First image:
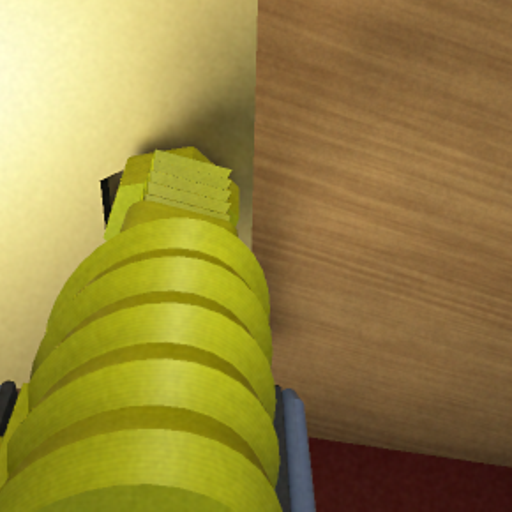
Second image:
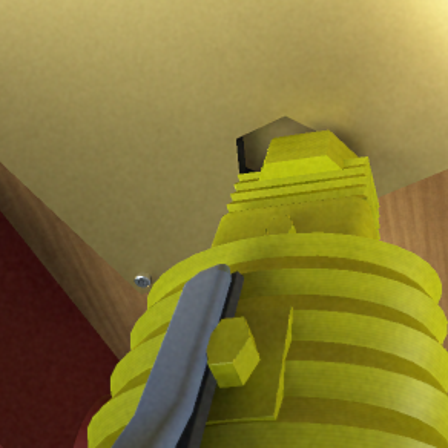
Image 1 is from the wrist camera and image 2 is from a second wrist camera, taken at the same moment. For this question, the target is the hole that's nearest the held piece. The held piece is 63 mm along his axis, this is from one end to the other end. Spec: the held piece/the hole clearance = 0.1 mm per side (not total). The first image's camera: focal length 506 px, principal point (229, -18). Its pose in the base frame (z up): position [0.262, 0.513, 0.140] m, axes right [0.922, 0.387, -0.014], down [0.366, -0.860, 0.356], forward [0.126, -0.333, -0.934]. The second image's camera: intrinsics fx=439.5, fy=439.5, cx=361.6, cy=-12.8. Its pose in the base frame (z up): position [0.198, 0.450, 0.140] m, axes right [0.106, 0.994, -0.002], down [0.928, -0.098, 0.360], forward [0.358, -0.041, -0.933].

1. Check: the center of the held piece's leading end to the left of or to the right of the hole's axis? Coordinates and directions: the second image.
right
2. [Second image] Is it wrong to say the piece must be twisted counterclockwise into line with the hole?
No
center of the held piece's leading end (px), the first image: (175, 193)
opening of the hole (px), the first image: (158, 206)
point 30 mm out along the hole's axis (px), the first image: (133, 334)
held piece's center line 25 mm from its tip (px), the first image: (160, 296)
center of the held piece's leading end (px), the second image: (312, 170)
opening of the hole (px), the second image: (287, 162)
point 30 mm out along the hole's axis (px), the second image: (263, 271)
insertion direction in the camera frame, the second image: [0.00, -0.36, 0.93]
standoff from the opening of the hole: 1 mm
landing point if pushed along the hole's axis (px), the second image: (313, 167)
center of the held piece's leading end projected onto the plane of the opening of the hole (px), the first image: (176, 189)
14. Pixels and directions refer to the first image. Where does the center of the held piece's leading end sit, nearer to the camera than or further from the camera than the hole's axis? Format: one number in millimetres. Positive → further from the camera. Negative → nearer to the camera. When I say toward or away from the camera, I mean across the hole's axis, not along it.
-6
